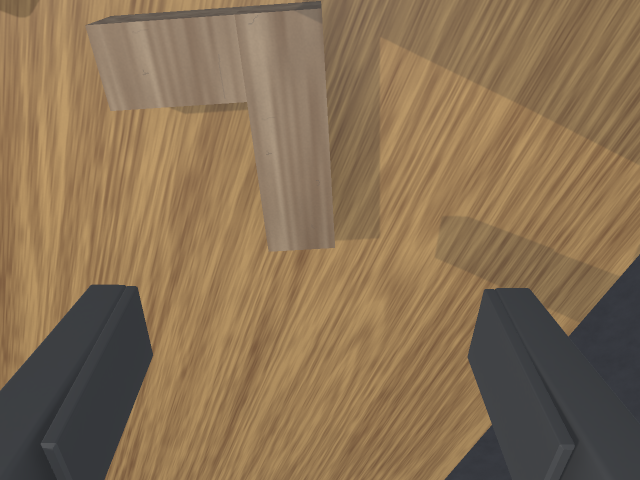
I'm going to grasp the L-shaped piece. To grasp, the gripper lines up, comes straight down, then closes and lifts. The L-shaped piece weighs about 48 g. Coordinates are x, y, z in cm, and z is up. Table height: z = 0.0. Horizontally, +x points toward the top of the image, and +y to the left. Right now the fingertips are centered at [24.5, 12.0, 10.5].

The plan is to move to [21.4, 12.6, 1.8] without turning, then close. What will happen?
It's held firmly, and lifts cleanly.

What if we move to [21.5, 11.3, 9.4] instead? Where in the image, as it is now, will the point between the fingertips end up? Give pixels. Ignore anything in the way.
[341, 380]

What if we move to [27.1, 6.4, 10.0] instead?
[593, 205]

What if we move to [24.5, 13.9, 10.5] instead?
[225, 323]

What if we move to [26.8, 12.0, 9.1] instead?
[310, 199]

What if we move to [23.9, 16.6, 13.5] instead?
[41, 468]

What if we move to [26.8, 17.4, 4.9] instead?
[126, 132]

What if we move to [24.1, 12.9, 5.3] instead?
[285, 219]
